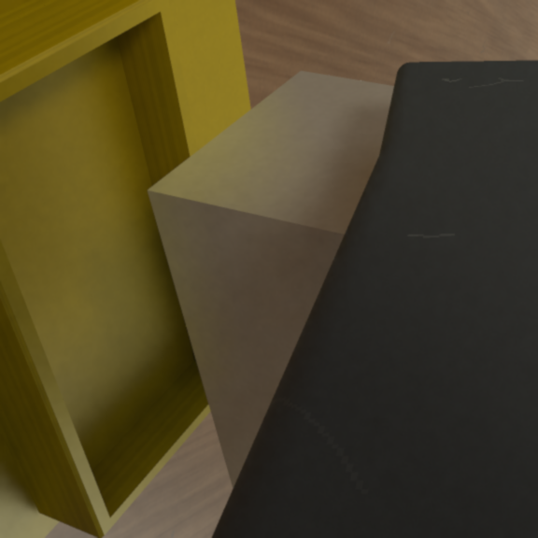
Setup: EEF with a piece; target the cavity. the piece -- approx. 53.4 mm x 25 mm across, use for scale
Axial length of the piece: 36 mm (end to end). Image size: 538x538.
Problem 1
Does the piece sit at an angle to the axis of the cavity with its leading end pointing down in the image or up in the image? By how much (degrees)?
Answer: 3° down
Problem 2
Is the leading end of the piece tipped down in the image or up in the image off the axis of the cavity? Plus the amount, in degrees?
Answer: 3° down
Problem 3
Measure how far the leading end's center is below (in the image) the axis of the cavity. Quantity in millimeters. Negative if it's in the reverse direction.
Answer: 0.5
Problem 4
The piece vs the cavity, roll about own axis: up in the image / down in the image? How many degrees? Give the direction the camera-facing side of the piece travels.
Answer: 1° up
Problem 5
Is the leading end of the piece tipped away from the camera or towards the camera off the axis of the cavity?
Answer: away
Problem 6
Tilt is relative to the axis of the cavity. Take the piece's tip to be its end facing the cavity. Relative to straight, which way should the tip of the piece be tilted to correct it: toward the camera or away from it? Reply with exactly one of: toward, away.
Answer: toward
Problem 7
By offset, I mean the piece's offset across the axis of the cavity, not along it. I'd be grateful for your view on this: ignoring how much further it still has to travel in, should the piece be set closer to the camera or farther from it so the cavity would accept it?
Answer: closer
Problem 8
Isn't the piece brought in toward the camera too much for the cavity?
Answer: No
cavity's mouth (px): (133, 284)
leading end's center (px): (274, 334)
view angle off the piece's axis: 61°
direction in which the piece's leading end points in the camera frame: [-0.93, -0.21, 0.29]
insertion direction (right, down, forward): [-0.93, -0.26, 0.27]
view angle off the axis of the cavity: 54°
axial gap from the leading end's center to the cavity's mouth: 17.0 mm
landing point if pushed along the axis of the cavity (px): (150, 294)
